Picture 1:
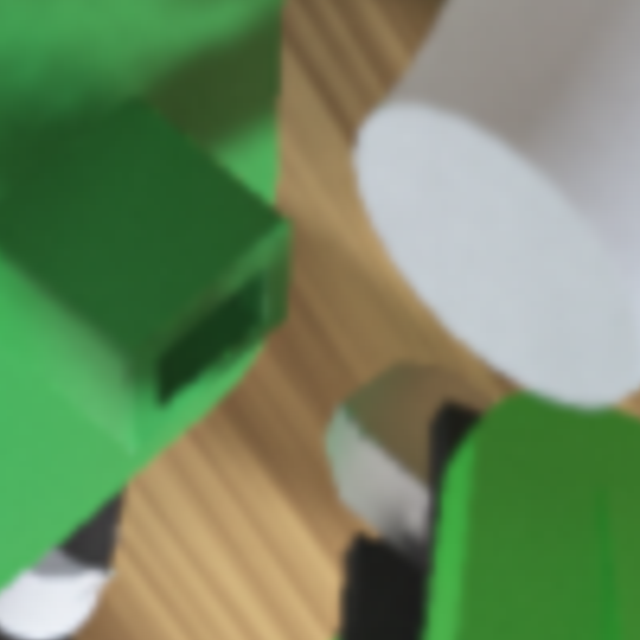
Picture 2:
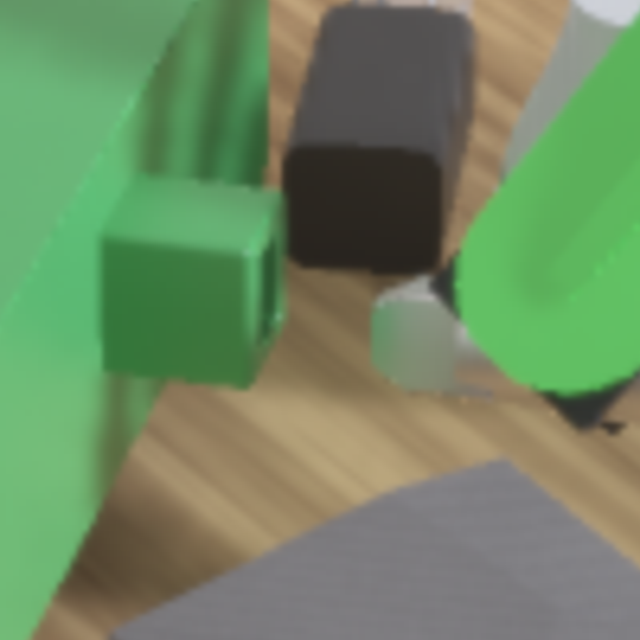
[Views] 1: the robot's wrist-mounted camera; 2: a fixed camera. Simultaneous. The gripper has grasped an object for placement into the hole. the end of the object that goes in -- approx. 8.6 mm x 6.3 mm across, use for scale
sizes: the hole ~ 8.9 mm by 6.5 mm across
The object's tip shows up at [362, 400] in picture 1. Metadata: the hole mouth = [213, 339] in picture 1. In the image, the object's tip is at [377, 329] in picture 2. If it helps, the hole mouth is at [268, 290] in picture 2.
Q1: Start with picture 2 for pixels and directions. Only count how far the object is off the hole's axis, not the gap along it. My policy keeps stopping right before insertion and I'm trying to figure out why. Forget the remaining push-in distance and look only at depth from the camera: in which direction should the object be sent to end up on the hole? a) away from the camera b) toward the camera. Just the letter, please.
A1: b
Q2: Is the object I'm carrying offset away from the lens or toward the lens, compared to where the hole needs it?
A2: It's offset away from the lens.
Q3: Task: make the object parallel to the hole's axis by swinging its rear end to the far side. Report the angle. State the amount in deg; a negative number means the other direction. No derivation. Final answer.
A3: 2
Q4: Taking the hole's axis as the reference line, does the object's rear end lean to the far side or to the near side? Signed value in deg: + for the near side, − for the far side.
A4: 2
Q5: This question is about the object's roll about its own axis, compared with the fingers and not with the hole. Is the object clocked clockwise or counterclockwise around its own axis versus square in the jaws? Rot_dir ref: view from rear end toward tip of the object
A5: Counterclockwise
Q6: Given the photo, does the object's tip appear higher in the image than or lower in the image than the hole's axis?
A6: Lower
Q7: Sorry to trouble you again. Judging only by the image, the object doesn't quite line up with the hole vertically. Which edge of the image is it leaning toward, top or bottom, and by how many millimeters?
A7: Bottom, 2.1 mm
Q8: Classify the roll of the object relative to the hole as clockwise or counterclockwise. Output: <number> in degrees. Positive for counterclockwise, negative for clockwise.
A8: -14
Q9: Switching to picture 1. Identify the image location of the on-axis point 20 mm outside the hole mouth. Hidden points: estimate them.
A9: [466, 547]
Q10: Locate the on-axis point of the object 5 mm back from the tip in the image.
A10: [424, 455]
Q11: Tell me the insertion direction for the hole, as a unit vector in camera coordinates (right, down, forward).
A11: [-0.77, -0.59, 0.22]
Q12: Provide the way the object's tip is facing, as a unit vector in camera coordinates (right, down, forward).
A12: [-0.75, -0.63, 0.21]
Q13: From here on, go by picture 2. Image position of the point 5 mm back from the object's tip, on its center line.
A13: [435, 336]
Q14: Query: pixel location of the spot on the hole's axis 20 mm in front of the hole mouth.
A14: [500, 320]
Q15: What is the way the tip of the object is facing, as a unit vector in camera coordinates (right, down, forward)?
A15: [-0.97, -0.10, 0.21]
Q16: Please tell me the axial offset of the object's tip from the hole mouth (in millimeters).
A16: 9.4
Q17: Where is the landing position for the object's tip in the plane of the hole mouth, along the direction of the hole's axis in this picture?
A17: [269, 315]
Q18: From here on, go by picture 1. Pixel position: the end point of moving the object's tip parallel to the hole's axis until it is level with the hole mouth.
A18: [246, 306]
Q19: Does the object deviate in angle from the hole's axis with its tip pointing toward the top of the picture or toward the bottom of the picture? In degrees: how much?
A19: 2 degrees up
